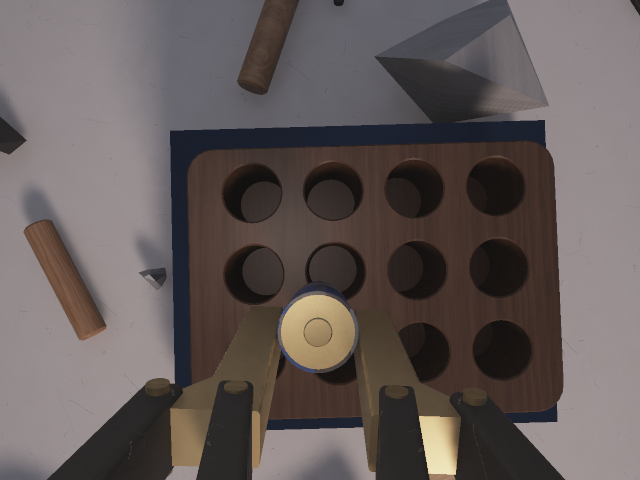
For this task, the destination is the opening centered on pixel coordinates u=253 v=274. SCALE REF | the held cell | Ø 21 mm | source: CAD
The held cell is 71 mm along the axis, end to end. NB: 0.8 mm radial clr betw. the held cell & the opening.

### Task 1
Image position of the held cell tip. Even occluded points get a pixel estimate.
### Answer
(318, 308)
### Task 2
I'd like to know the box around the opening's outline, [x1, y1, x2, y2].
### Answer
[224, 245, 282, 303]
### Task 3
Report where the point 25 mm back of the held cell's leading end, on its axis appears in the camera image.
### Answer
(318, 314)
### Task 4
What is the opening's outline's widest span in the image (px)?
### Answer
58
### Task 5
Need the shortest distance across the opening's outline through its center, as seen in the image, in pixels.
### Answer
58
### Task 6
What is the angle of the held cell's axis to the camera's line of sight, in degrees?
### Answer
5
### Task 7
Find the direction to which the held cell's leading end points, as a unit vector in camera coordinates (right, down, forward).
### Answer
[0.00, 0.04, 1.00]
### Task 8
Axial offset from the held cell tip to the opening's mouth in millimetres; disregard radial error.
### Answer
Can't tell exactly from nearly end-on: probably 0 to 21 mm. A side view would settle it.
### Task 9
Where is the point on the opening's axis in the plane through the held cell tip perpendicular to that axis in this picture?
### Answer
(253, 274)
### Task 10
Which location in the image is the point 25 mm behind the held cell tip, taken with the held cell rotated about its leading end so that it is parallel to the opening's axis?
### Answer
(318, 315)
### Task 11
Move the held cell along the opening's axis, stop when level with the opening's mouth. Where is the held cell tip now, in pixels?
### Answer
(318, 308)
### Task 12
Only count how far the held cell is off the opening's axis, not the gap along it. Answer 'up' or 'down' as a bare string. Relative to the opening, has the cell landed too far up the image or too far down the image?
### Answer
down
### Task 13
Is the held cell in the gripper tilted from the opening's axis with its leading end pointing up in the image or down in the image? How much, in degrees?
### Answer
0 degrees
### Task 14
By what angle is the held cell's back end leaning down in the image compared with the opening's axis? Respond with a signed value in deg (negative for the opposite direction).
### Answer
0
